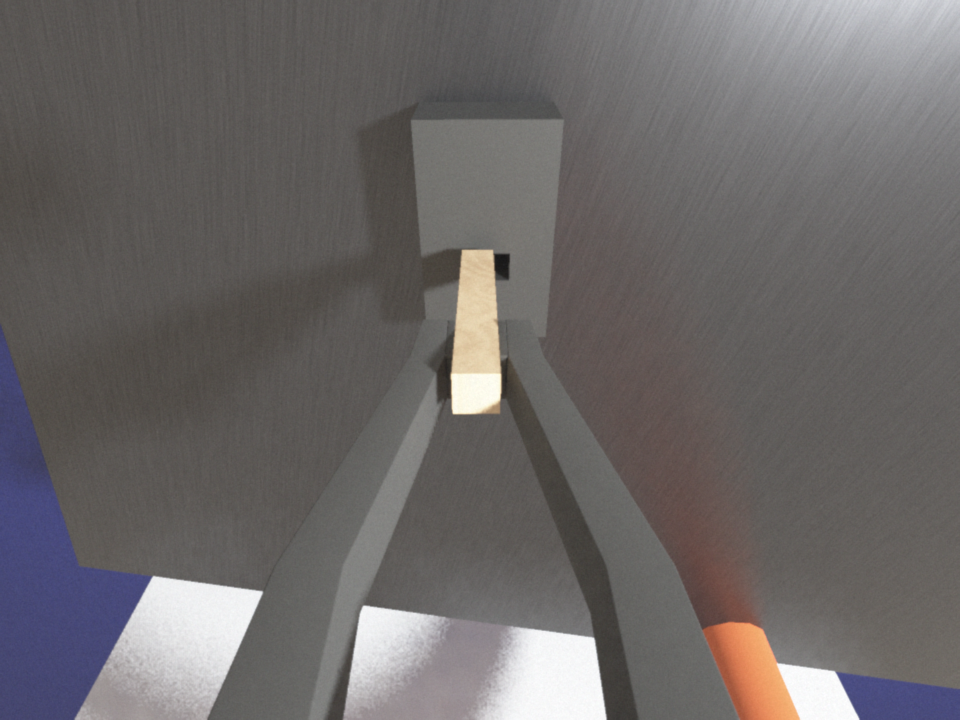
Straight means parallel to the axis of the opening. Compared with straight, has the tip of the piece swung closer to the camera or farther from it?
farther

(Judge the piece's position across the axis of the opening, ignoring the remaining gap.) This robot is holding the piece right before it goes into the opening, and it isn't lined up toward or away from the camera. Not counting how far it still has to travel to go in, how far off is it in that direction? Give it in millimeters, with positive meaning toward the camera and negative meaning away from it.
+4.8 mm

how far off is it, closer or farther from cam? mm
closer, 4.8 mm

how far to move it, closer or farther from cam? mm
farther, 4.8 mm

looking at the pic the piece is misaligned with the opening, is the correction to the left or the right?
to the right
